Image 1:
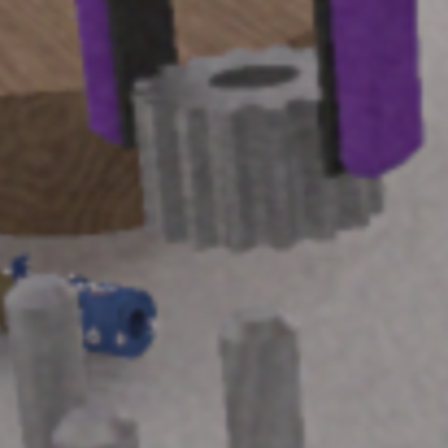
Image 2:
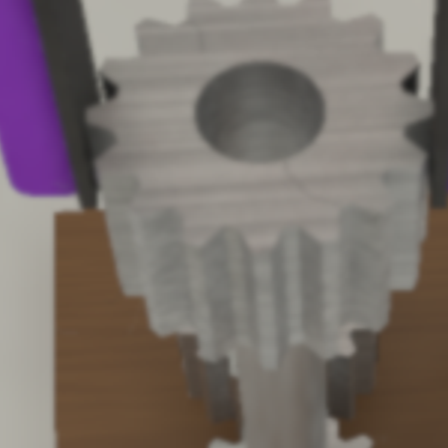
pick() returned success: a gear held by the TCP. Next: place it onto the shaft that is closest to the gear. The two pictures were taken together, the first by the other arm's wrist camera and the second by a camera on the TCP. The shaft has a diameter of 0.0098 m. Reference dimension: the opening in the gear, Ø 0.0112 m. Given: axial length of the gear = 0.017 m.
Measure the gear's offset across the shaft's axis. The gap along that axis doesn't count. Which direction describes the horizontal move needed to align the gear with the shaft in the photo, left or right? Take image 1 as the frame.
Left
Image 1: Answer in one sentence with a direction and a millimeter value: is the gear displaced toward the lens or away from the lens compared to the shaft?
It is displaced 3 mm away from the lens.
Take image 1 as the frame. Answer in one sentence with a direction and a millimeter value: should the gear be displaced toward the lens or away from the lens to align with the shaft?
It should be displaced 3 mm toward the lens.
